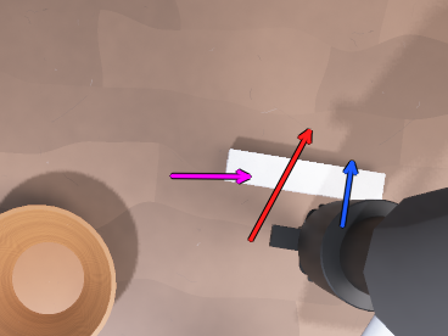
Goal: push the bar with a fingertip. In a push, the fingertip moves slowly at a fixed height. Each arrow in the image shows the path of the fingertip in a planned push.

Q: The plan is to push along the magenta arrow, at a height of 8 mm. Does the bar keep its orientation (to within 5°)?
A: Yes.
